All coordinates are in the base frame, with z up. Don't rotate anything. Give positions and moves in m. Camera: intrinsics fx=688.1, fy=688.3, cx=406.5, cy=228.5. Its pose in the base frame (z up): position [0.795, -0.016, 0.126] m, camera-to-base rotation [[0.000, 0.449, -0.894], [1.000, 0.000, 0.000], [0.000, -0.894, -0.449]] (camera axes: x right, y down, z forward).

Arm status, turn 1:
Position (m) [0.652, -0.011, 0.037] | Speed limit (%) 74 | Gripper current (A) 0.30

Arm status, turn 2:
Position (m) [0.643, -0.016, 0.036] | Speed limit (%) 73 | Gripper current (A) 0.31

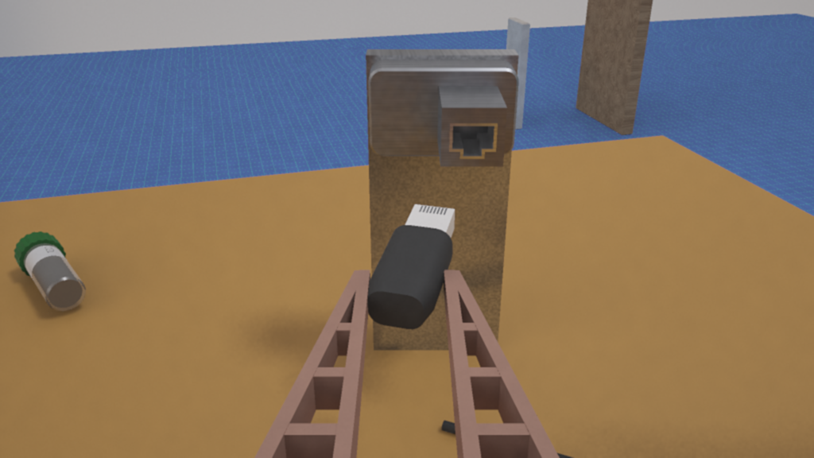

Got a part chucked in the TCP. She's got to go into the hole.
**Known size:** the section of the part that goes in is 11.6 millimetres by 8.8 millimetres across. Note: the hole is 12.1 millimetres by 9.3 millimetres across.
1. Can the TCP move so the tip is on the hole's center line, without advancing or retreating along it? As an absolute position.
[0.643, -0.005, 0.055]
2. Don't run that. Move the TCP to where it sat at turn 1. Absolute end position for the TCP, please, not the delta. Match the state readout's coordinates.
[0.652, -0.011, 0.037]
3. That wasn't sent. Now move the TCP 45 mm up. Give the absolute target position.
[0.643, -0.016, 0.081]
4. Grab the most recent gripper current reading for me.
0.31 A
